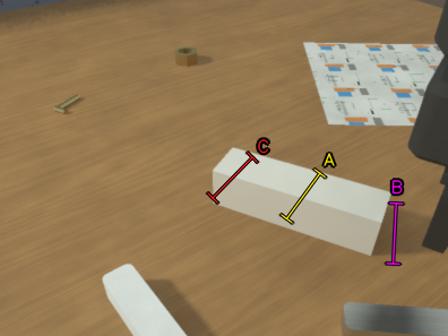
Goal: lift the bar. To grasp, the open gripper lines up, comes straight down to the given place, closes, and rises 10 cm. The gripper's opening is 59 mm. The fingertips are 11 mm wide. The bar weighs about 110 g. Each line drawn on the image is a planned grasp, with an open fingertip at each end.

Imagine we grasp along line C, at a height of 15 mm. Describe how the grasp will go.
It's held firmly, and lifts cleanly.
